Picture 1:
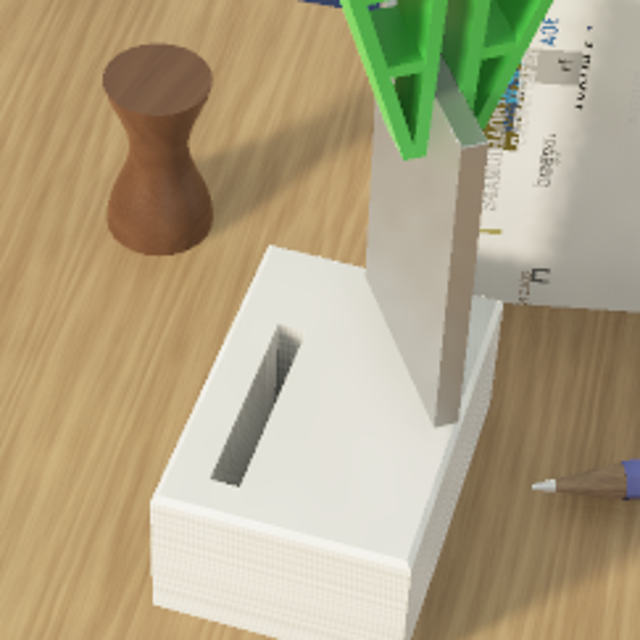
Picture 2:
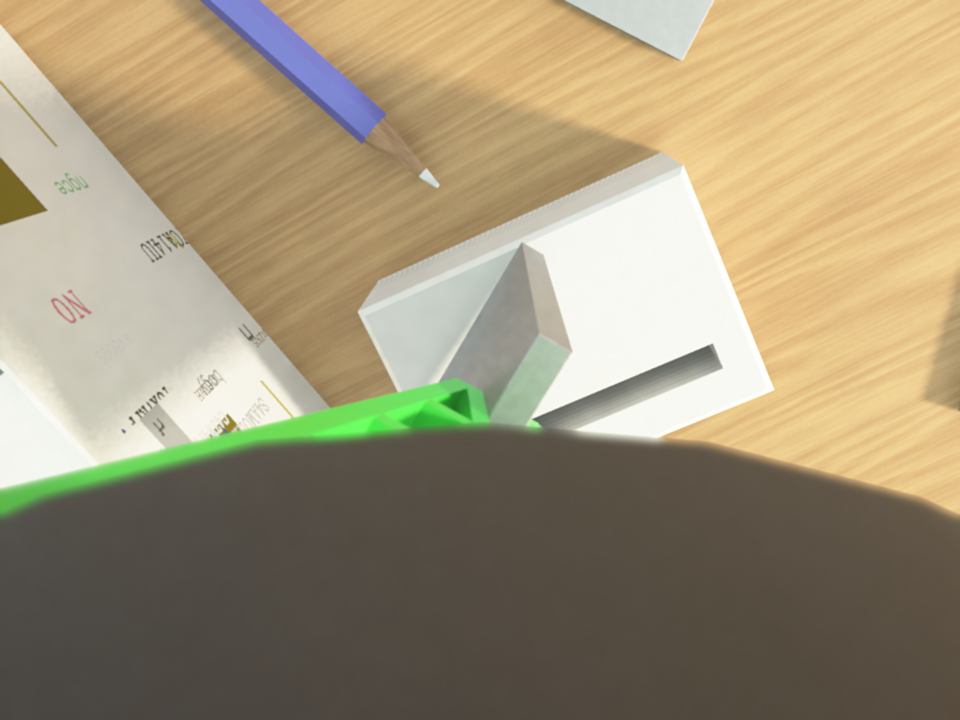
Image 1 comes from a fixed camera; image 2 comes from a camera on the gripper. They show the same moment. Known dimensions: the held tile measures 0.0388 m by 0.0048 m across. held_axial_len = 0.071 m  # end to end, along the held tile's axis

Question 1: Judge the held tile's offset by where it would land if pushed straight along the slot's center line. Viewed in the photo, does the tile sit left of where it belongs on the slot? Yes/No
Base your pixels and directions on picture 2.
Yes
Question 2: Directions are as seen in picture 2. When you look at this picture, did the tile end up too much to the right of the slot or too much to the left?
left
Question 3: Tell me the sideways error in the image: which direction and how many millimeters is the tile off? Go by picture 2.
Left, 26.3 mm
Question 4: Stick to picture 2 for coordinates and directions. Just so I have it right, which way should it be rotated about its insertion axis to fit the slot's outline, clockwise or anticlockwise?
Clockwise
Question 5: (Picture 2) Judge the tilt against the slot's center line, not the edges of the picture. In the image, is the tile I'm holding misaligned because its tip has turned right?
No
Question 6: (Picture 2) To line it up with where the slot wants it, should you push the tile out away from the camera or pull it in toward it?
Push out
